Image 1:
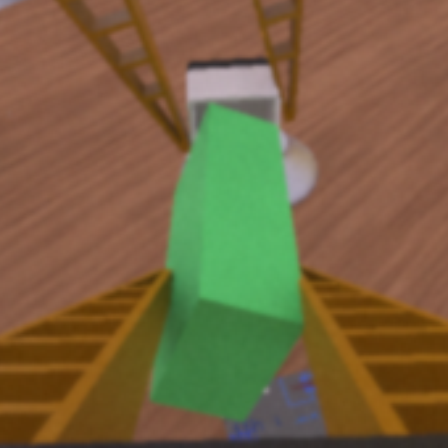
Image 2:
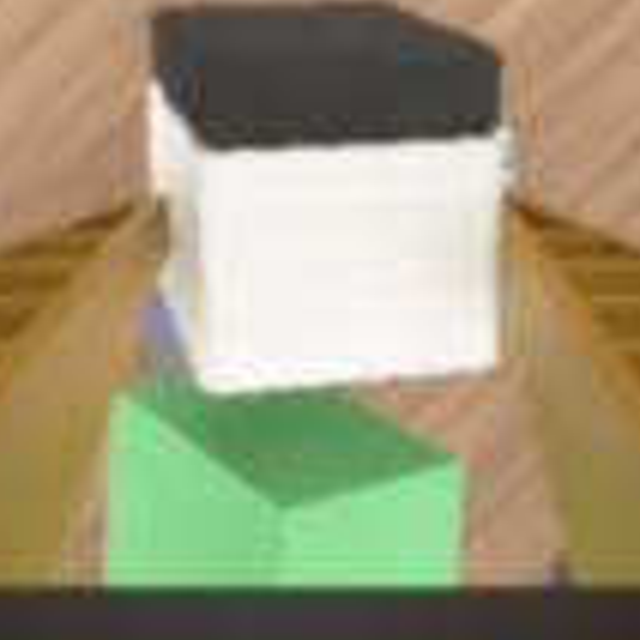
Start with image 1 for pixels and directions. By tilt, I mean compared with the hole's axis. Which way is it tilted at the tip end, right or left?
right

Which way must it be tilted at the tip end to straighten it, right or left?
left

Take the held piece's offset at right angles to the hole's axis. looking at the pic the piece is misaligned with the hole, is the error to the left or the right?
to the left

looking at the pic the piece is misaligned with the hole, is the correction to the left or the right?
to the right

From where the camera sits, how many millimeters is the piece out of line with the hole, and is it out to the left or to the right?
4.4 mm, to the left

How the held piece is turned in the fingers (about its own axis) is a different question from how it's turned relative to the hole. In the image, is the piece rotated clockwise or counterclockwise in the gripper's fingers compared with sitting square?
clockwise

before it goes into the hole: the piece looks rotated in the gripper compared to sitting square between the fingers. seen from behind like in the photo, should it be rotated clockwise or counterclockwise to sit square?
counterclockwise

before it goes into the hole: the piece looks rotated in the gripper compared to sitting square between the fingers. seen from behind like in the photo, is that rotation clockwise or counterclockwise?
clockwise

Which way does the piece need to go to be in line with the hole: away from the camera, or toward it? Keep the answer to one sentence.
It needs to go away from the camera.

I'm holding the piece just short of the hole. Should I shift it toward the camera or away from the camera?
I should shift it away from the camera.

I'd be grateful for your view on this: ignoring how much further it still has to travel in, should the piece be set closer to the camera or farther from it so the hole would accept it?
farther

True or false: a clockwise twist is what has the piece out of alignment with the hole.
True

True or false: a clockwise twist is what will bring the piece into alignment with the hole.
False

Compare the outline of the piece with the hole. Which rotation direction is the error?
Clockwise
